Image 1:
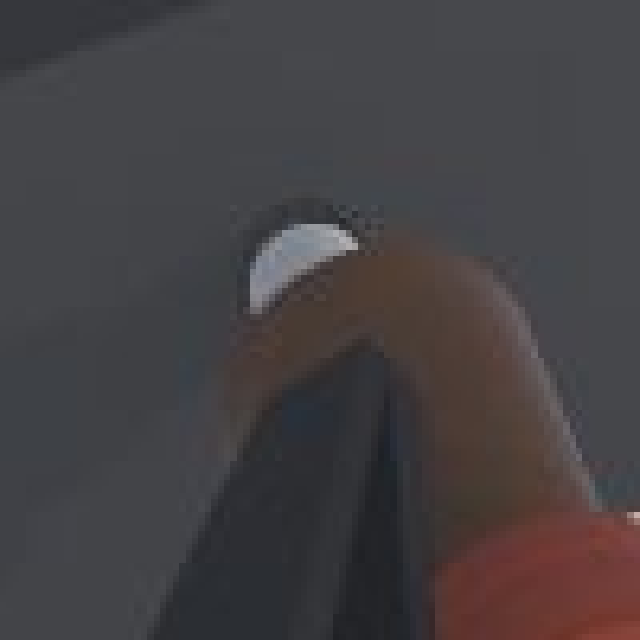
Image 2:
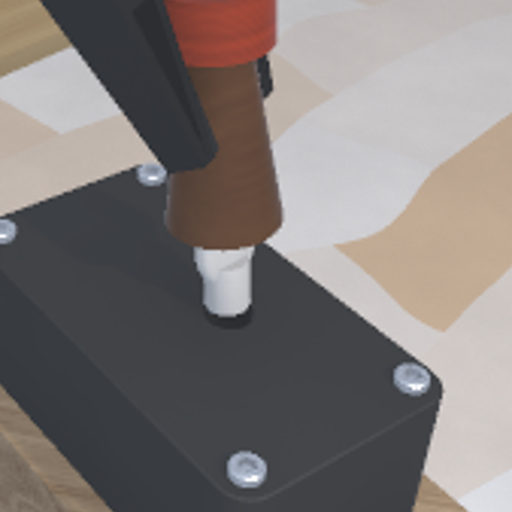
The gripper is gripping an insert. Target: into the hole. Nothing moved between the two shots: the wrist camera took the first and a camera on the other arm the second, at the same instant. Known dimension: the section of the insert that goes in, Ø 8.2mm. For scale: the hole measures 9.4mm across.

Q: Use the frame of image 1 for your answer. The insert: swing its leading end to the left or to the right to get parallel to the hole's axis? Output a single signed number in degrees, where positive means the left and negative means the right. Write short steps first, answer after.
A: Leading end at (306, 278)
30 mm back along its center line: (435, 488)
If it were straight, that would be at (481, 436)
The difference has a component of 44.4 px to the left
At about 16.14 px/mm, that's 44.4 / 16.14 = 2.8 mm
Its back end leans asin(2.8 / 30) = 5° that way, so its leading end points to the right
=> 5
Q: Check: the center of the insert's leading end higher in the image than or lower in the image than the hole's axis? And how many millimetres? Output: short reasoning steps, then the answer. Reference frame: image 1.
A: Leading end at (306, 278), hole at (298, 265)
Gap along the axis ≈ 2.1 mm
Pushed straight in, it lands at (296, 268)
Its miss has a component of 3.2 px toward the bottom of the picture
Scale that way ≈ 14.23 px/mm
Offset = 3.2 / 14.23 = 0.2 mm
=> lower, 0.2 mm
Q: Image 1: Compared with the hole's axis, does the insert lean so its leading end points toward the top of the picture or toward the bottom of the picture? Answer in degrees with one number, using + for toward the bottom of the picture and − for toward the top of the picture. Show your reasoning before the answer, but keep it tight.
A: Leading end at (306, 278)
30 mm back along its center line: (435, 488)
If it were straight, that would be at (481, 436)
The difference has a component of 46.9 px toward the bottom of the picture
At about 16.72 px/mm, that's 46.9 / 16.72 = 2.8 mm
Its back end leans asin(2.8 / 30) = 5° that way, so its leading end points toward the top of the picture
=> -5
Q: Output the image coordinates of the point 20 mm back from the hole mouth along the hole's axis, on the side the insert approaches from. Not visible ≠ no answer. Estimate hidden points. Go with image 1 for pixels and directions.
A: (406, 362)
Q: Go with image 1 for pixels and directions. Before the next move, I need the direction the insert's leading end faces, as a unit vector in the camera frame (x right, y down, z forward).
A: [-0.27, -0.18, 0.94]
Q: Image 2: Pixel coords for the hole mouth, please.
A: (228, 312)
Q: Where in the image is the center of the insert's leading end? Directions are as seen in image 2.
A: (227, 302)
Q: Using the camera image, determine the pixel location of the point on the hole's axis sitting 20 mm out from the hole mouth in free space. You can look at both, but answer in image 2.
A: (238, 222)
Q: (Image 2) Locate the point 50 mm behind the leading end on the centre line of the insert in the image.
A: (216, 48)
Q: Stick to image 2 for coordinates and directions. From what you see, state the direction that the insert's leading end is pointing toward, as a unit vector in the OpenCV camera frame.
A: [0.09, 0.86, 0.51]
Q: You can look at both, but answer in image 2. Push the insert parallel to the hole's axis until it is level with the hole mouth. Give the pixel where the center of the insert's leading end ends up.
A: (226, 311)
